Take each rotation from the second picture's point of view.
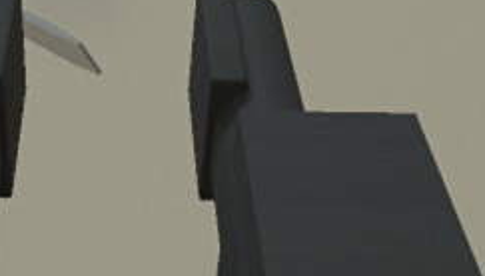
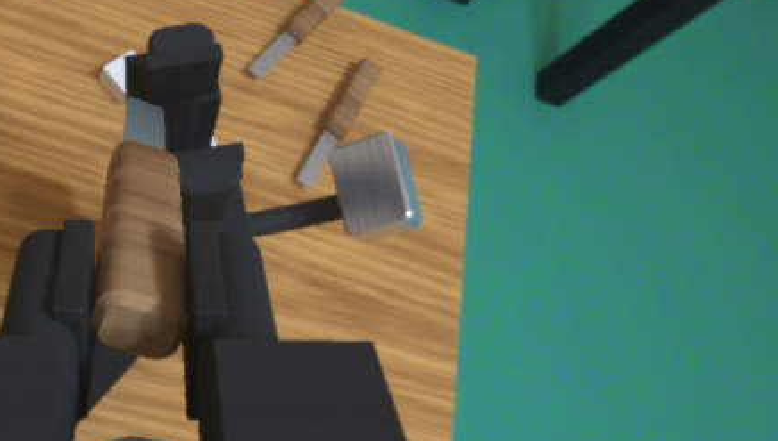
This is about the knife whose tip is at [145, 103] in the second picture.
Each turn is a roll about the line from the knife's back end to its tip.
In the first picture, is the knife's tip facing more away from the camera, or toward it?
Toward

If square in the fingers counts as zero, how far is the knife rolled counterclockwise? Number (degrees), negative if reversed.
-18
